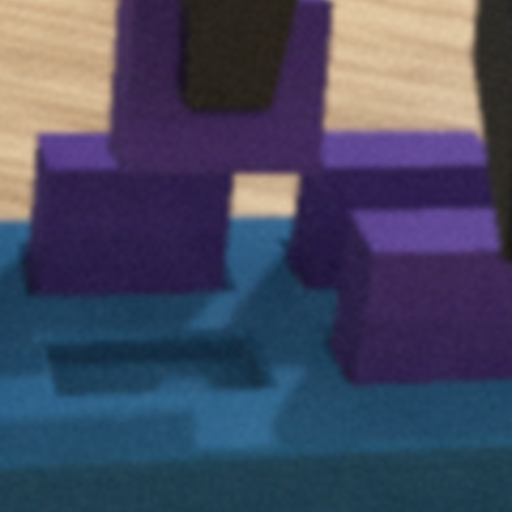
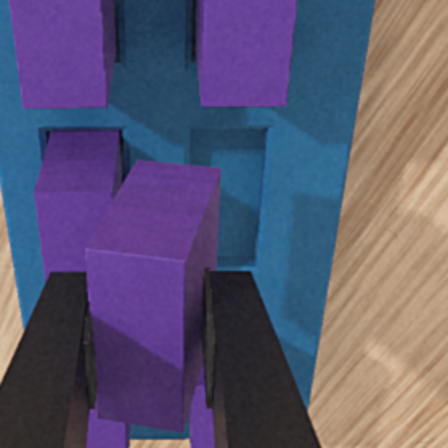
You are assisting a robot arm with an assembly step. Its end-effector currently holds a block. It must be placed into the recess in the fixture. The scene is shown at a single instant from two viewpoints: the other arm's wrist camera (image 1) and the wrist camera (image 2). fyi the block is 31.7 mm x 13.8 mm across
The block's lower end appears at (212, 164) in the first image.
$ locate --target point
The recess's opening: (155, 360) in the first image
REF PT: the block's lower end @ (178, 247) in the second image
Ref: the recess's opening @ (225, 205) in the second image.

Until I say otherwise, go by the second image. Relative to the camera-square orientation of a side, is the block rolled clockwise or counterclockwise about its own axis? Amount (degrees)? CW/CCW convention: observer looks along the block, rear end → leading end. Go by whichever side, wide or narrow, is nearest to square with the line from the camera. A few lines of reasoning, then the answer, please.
Across its leading end, its midline runs from (139, 242) to (217, 252)
Square to the camera, that would run from (141, 232) to (214, 262)
So it's rolled about 18° counterclockwise
Answer: 18° counterclockwise
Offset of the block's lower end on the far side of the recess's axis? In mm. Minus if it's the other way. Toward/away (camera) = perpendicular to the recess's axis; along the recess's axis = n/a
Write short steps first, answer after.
The second image: leading end at (178, 247), recess at (225, 205)
The first image: leading end at (212, 164), recess at (155, 360)
Let g be the gap along the axis, d the offset away from the second image's camera, and s the offset to the right in the second image
s ≈ -9.7 mm
In the second image it looks 5.9 mm out along the axis: 0.51 g + 0.86 d + 0.05 s = 5.9
In the first image it looks 31.3 mm out along the axis: 0.85 g - 0.18 d - 0.5 s = 31.3
Solving: g = 29.0 mm, d = -9.8 mm
Answer: -9.8
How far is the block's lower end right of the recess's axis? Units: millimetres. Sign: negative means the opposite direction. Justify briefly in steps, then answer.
Leading end at (178, 247), recess at (225, 205)
Gap along the axis ≈ 29.2 mm
Pushed straight in, it lands at (175, 169)
Its miss has a component of 46.7 px left
Scale that way ≈ 4.8 px/mm
Offset = 46.7 / 4.8 = 9.7 mm
Answer: -9.7
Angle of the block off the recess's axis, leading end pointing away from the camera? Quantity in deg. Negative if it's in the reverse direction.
3
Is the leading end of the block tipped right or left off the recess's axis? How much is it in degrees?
13° right
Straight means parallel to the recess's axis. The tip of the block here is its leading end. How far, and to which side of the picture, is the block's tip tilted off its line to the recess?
13° to the right
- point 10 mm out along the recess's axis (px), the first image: (161, 305)
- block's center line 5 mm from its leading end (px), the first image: (214, 133)
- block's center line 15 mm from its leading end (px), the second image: (158, 296)
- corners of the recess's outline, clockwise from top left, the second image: (190, 131), (268, 131), (256, 269), (187, 270)
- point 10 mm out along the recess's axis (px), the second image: (229, 230)
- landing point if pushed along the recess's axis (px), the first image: (195, 323)
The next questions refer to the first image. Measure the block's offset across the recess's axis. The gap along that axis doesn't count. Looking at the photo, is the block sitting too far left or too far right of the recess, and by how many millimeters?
Too far right, 5.7 mm
